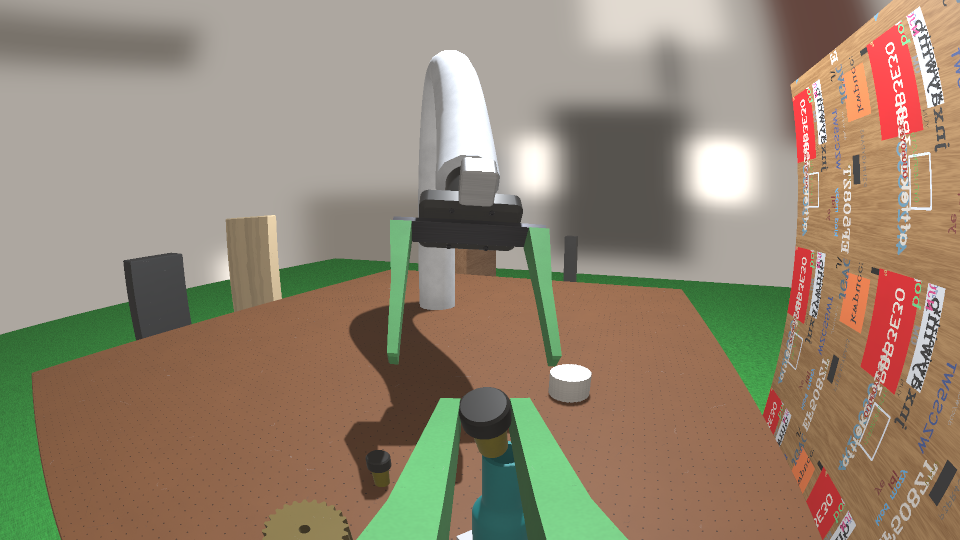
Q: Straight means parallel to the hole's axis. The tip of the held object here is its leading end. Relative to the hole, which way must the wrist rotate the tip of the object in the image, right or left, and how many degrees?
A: Left, 8 degrees

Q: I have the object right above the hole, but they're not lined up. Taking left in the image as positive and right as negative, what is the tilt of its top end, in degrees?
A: 8°

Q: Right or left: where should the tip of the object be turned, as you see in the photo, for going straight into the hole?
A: left

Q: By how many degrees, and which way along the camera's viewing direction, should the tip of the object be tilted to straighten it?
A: 19° toward the camera

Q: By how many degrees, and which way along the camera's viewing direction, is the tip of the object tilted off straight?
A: 19° away from the camera

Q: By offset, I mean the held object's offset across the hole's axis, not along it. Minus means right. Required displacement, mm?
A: -5 mm

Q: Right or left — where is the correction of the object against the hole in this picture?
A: Right
